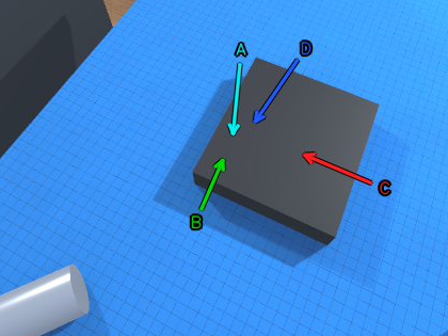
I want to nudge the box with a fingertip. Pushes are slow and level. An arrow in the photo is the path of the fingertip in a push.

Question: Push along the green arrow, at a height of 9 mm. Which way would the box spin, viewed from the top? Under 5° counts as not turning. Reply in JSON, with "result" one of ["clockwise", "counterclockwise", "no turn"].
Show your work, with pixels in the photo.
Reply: The push goes from (201, 209) to (222, 160).
In the photo, it goes mostly up.
The center of mass is at (288, 143).
The push's line passes left of the center of mass.
Pushing up, left of the center of mass, turns it clockwise.
Answer: {"result": "clockwise"}
